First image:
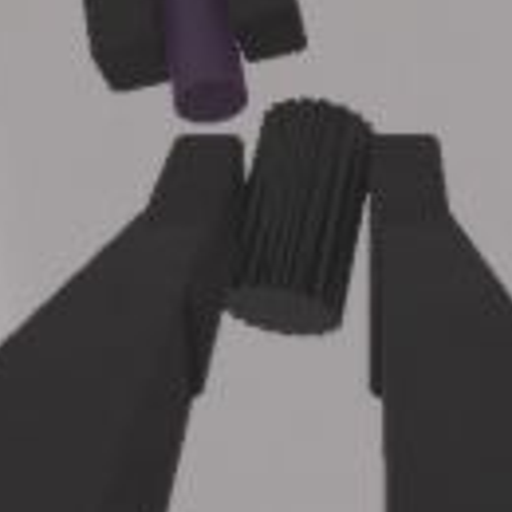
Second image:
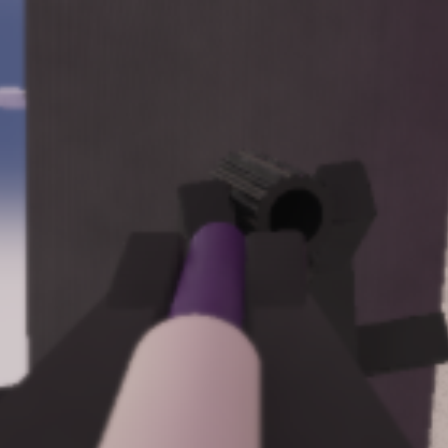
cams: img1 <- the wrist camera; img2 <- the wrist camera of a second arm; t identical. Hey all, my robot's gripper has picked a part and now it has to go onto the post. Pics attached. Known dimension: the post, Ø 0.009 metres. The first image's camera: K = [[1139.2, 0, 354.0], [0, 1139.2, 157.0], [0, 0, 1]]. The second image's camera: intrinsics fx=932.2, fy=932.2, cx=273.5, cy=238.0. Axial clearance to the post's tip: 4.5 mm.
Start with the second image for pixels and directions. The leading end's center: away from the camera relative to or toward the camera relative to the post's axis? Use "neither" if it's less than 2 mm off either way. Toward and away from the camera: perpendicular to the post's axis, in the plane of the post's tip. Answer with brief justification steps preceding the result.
The second image: leading end at (296, 217), post at (219, 250)
The first image: leading end at (319, 129), post at (211, 102)
Let g be the gap along the axis, d the offset away from the second image's camera, and s the offset to the right in the second image
s ≈ 11.6 mm
In the second image it looks 7.3 mm out along the axis: 0.28 g - 0.95 d + 0.14 s = 7.3
In the first image it looks 5.2 mm out along the axis: 0.82 g - 0.57 d - 0.1 s = 5.2
Solving: g = 4.5 mm, d = -4.6 mm
Final answer: Toward
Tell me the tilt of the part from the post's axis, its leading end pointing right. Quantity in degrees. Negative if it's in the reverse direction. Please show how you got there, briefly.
Leading end at (296, 217)
20 mm back along its center line: (251, 192)
If it were straight, that would be at (292, 189)
The difference has a component of 41.5 px left
At about 5.66 px/mm, that's 41.5 / 5.66 = 7.3 mm
Its tail end leans asin(7.3 / 20) = 21° that way, so its leading end points right
Final answer: 21
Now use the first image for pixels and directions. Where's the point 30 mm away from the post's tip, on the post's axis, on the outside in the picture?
(250, 332)
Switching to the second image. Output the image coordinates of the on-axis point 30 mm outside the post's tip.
(227, 205)
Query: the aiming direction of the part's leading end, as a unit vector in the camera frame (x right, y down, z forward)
[0.37, 0.24, -0.90]
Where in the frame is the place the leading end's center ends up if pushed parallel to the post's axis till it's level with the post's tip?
(296, 224)
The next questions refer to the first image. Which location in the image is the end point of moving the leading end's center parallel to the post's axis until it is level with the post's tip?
(313, 98)
